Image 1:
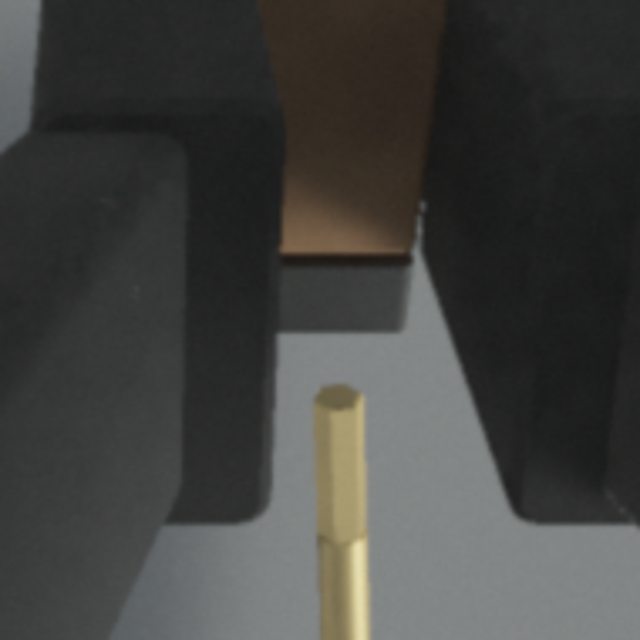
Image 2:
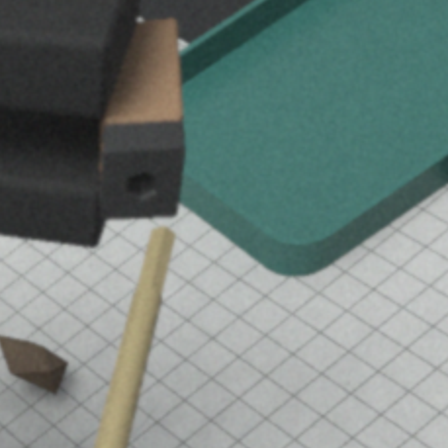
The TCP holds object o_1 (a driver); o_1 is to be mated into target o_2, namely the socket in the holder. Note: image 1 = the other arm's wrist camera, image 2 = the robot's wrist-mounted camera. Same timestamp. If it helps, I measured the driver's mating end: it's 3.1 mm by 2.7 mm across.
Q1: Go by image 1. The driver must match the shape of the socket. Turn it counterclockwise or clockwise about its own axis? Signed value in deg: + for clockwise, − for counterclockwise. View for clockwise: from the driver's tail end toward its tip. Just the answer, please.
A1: -8

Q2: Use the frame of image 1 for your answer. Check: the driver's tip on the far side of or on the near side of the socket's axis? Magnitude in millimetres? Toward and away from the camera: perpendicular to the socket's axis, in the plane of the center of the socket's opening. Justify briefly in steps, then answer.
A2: Image 1: tip at (337, 395), socket at (310, 278)
Image 2: tip at (162, 236), socket at (141, 185)
Let g be the gap along the axis, d the offset away from image 1's camera, and s the offset to the right in image 1
s ≈ 2.2 mm
In image 1 it looks 6.8 mm out along the axis: 0.75 g - 0.66 d + 0.01 s = 6.8
In image 2 it looks 2.0 mm across the axis (right is positive): 1.0 d - 0.06 s = 2.0
Solving: g = 10.9 mm, d = 2.1 mm
Final answer: far side, 2.1 mm

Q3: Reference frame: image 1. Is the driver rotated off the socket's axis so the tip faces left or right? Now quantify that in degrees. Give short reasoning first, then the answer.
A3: Tip at (337, 395)
10 mm back along its center line: (341, 529)
If it were straight, that would be at (326, 508)
The difference has a component of 17.4 px right
At about 16.06 px/mm, that's 17.4 / 16.06 = 1.1 mm
Its tail end leans asin(1.1 / 10) = 6° that way, so its tip points left
Final answer: left, 6°

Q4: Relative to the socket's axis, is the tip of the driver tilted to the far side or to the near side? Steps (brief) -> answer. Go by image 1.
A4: Tip at (337, 395)
10 mm back along its center line: (341, 529)
If it were straight, that would be at (326, 508)
The difference has a component of 22.0 px to the near side
At about 12.11 px/mm, that's 22.0 / 12.11 = 1.8 mm
Its tail end leans asin(1.8 / 10) = 10° that way, so its tip points to the far side
Final answer: far side
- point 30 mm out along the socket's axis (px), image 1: (280, 622)
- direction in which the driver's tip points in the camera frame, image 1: [-0.08, -0.91, -0.42]
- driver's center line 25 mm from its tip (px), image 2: (121, 403)
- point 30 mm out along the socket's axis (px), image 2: (149, 389)
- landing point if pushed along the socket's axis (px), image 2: (159, 166)
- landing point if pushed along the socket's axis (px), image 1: (352, 257)
